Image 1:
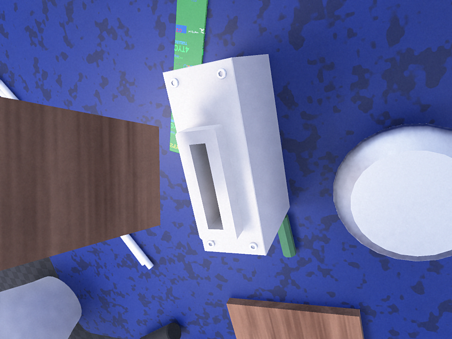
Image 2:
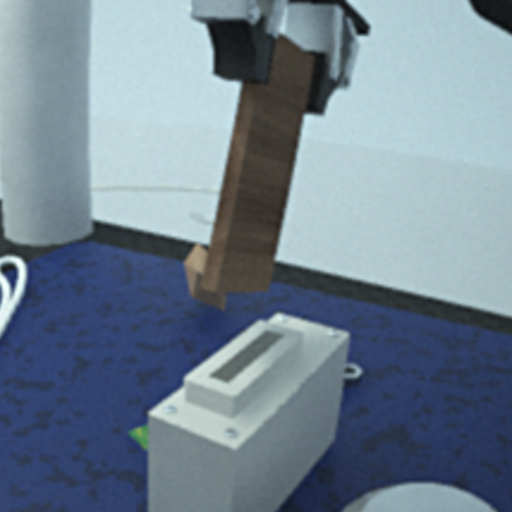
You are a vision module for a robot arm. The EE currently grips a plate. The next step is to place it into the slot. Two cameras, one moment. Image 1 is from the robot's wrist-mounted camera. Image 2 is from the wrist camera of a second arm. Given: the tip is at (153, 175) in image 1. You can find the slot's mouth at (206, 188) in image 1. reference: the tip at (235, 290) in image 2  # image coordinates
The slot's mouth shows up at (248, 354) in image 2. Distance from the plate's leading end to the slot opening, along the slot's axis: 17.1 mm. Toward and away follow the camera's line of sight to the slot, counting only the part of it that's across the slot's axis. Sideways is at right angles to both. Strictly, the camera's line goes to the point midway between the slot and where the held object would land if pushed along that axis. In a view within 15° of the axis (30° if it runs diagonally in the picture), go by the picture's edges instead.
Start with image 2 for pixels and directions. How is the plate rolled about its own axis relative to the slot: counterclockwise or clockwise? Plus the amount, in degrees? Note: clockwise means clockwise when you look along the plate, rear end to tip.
2° clockwise
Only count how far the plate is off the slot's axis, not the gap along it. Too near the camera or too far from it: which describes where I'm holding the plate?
Too far from it.
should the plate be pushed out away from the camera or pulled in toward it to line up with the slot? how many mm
pulled in toward the camera, 18.6 mm
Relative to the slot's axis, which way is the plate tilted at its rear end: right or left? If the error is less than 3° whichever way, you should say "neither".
Right
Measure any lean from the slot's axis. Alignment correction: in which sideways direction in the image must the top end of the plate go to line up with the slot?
Left
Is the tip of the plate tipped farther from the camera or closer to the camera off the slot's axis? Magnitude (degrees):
16° closer
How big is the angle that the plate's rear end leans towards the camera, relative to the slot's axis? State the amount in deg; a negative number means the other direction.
-16
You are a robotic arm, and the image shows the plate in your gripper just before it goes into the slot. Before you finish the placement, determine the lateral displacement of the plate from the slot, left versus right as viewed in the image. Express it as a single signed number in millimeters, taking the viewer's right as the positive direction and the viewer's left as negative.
-6.0 mm
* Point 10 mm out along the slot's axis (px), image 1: (196, 197)
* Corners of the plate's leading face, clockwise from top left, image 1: (146, 127), (159, 126), (160, 224), (147, 223)
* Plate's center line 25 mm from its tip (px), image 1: (109, 177)
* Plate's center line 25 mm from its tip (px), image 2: (250, 225)
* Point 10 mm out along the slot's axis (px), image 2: (250, 330)
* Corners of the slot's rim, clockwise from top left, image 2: (207, 376), (266, 329), (285, 334), (228, 383)
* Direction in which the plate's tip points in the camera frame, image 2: [-0.19, 0.97, 0.12]
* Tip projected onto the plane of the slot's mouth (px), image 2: (234, 330)
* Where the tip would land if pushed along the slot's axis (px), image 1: (174, 162)
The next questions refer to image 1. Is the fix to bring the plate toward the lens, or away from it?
Toward the lens, 6.1 mm.
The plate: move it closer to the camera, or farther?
Closer
